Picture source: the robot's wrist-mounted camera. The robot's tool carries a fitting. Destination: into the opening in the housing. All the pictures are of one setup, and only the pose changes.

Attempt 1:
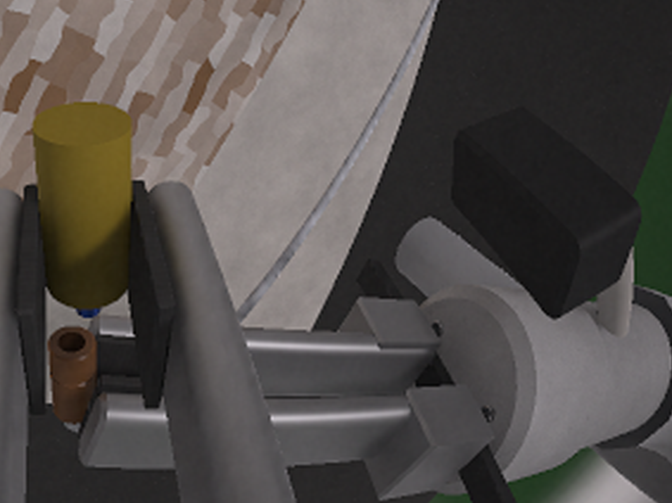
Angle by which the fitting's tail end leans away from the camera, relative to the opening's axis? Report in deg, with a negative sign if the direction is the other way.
0.0
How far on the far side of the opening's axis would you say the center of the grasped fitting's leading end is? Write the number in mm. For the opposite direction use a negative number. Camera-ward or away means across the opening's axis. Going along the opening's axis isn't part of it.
-1.8

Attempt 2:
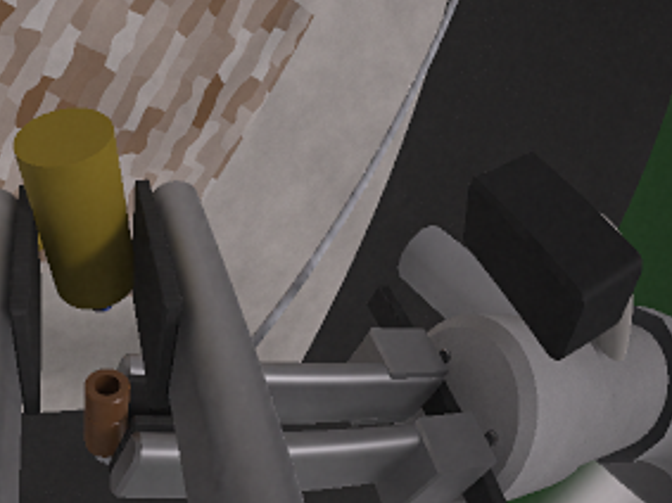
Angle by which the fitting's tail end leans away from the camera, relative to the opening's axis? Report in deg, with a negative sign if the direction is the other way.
-6.8
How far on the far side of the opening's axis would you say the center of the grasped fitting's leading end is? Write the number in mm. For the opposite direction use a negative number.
2.7
